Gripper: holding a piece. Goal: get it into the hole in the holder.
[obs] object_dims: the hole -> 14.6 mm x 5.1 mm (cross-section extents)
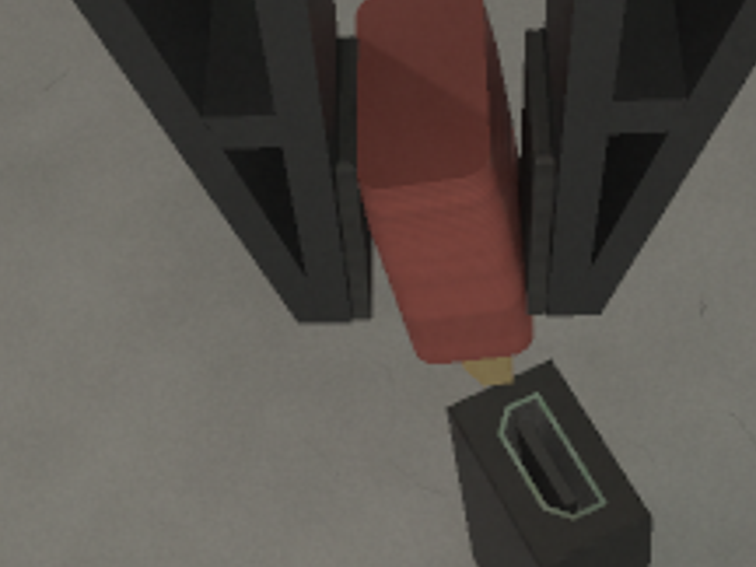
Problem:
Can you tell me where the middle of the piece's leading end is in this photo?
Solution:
(486, 321)
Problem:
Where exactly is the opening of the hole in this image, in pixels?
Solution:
(546, 458)
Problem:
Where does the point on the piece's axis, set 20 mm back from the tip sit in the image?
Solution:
(450, 192)
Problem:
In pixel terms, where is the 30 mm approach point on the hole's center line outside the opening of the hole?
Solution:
(533, 291)
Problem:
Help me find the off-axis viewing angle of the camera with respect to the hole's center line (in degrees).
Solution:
29.8
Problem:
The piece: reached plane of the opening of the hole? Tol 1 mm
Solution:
No
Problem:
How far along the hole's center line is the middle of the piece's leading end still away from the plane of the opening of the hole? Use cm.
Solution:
2.36 cm
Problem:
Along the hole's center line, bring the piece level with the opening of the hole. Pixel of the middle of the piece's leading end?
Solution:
(501, 448)
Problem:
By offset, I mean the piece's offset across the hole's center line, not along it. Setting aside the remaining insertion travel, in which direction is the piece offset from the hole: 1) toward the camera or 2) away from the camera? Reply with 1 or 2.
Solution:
2
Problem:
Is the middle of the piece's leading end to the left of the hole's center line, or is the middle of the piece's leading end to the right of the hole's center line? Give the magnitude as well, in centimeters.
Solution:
0.46 cm left
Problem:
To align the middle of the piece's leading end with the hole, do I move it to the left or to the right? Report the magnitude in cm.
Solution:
0.46 cm right
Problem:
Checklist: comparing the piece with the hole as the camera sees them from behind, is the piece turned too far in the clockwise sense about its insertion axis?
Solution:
Yes
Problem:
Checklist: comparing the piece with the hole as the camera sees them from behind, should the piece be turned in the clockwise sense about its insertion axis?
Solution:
No
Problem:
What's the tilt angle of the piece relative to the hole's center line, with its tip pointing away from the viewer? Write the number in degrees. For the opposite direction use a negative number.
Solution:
+2.4
